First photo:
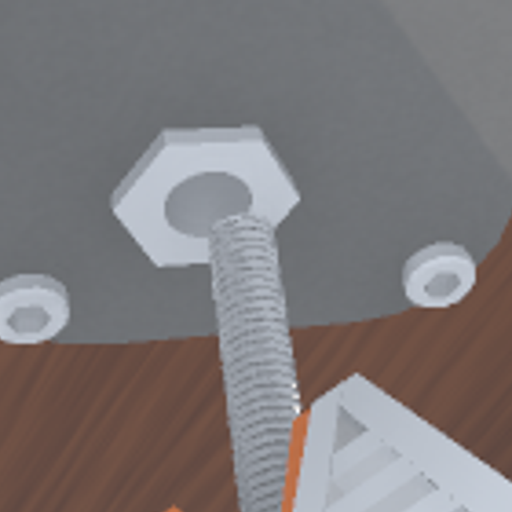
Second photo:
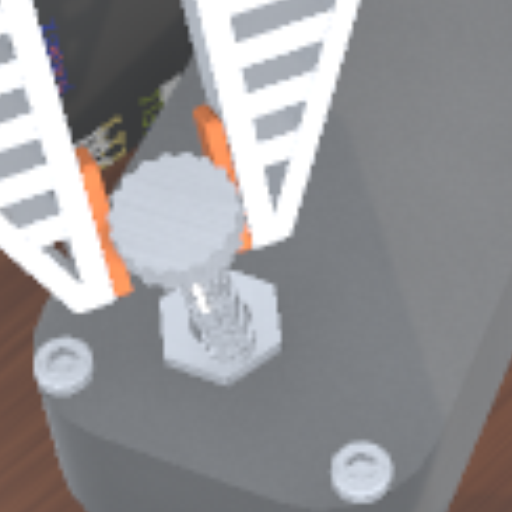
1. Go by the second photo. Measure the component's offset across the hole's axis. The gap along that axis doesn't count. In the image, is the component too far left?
No
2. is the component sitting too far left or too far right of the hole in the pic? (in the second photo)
too far right
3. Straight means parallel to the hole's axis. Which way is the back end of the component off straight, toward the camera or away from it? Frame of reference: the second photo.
Toward the camera, by 7°.
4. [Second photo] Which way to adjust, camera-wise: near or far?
Far.
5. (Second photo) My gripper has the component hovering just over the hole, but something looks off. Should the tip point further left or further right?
Further left.
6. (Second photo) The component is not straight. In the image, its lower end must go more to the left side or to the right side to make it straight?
left
